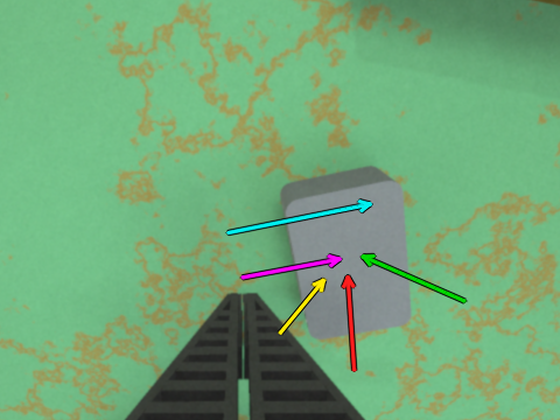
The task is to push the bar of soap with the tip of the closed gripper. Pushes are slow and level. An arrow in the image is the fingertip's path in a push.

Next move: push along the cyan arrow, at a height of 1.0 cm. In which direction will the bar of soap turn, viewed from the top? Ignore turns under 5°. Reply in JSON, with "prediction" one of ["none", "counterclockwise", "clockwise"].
{"prediction": "clockwise"}
